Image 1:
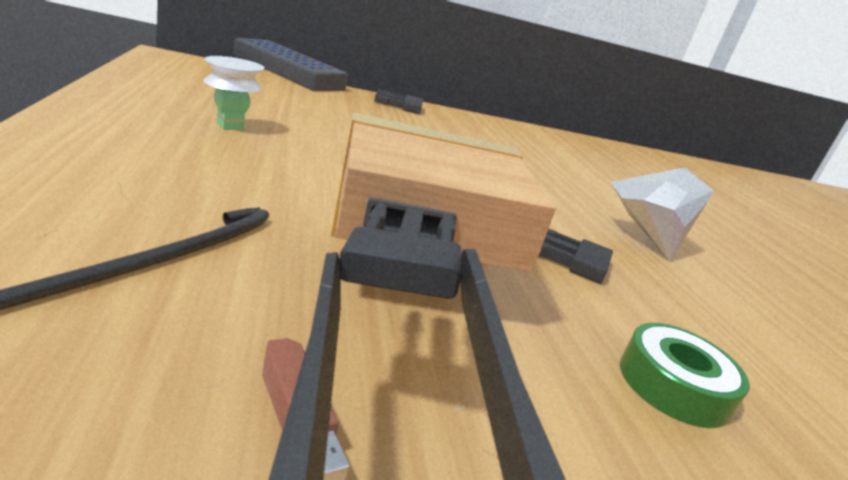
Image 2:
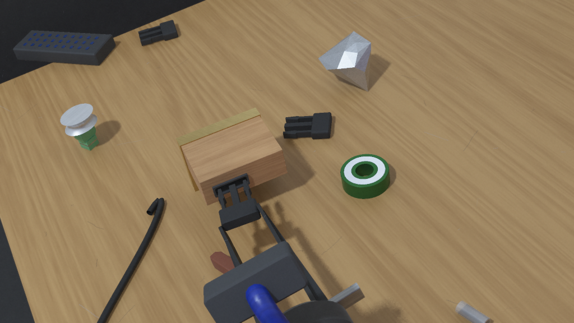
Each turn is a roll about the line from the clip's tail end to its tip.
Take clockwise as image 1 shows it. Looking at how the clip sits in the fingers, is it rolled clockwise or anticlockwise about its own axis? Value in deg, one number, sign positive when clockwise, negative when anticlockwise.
8
